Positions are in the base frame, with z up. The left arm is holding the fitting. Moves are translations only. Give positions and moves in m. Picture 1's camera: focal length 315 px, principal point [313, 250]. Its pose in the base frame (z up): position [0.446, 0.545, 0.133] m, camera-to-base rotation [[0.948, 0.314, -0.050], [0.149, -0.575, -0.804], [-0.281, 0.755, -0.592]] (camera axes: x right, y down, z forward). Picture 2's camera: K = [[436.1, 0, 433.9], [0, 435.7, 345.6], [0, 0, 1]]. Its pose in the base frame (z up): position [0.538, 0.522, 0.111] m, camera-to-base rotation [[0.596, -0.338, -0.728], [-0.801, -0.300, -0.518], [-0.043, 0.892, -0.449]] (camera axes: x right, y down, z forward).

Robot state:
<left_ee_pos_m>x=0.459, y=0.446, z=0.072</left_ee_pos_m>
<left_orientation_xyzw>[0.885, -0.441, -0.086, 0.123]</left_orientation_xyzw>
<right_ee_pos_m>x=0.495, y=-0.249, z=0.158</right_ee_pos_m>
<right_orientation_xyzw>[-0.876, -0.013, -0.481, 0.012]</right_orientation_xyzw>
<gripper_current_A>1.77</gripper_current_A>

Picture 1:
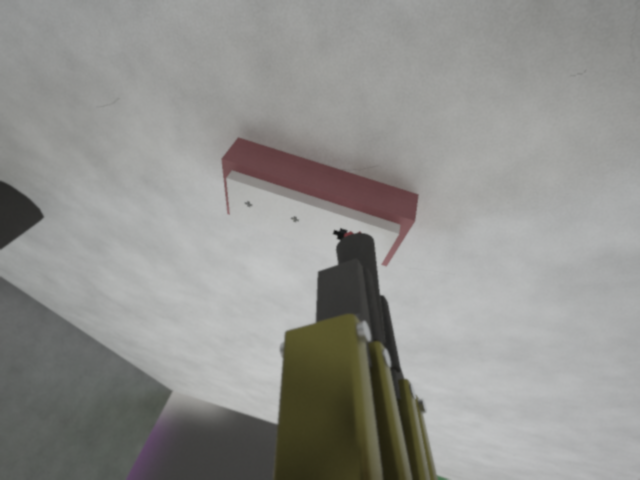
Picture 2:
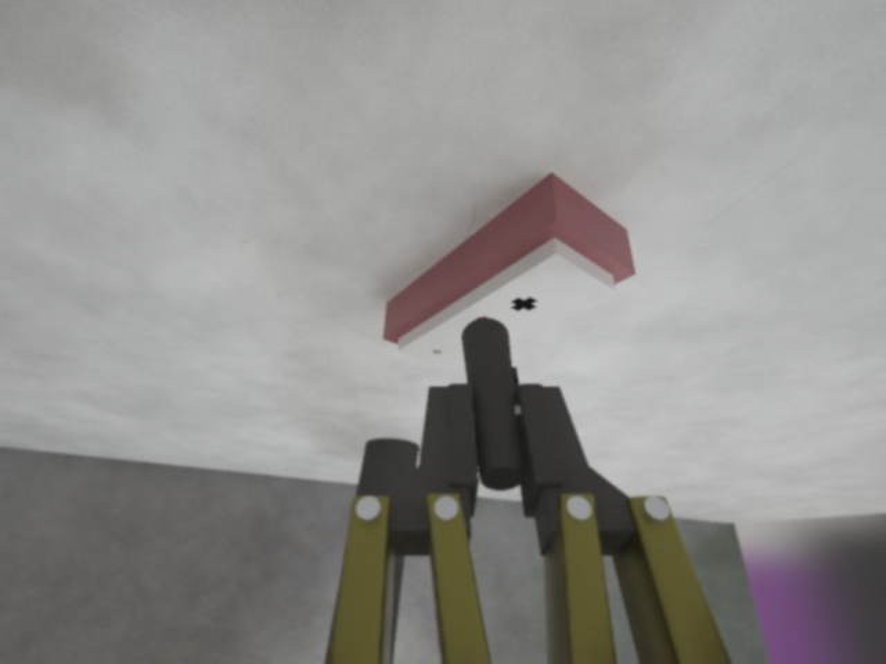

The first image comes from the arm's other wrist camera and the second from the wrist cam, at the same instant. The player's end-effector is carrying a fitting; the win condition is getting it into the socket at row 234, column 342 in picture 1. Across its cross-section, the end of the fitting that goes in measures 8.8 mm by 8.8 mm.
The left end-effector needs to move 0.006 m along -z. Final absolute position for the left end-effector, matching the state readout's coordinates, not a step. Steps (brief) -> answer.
Now at x=0.459, y=0.446, z=0.072
Move by x=0.000, y=0.000, z=-0.006
x: 0.459 + 0.000 = 0.459
y: 0.446 + 0.000 = 0.446
z: 0.072 - 0.006 = 0.066
So: x=0.459, y=0.446, z=0.066

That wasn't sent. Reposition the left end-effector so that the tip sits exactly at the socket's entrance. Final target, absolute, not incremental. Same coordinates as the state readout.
x=0.454, y=0.423, z=0.052
